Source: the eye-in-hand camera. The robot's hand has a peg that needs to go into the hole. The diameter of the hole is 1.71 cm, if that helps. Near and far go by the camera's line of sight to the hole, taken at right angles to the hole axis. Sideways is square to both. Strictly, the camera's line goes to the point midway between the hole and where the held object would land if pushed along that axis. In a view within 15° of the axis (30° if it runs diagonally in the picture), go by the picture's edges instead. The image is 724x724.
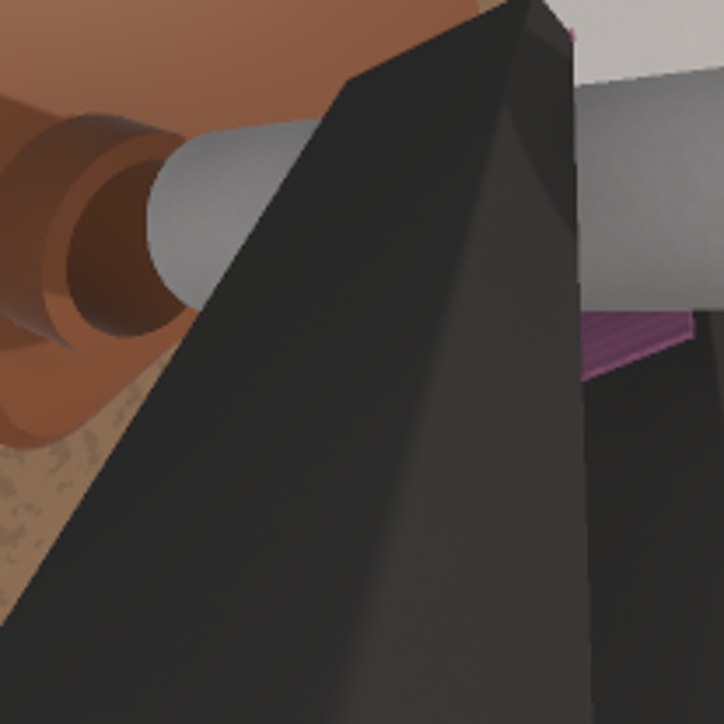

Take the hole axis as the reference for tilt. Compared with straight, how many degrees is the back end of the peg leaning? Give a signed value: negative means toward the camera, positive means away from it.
-8.6°

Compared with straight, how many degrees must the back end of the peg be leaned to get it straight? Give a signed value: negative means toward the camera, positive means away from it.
+8.6°

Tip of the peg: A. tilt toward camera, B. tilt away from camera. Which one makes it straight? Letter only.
A

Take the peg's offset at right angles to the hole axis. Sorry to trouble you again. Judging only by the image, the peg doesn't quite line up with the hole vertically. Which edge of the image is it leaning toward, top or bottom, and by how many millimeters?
Top, 4 mm

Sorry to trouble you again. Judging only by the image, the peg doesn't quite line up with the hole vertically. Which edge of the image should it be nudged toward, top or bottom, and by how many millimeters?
Bottom, 4 mm

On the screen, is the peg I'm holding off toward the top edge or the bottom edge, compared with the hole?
top

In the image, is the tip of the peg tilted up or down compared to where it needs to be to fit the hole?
down

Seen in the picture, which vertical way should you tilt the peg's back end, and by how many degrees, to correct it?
Down, 13.5°
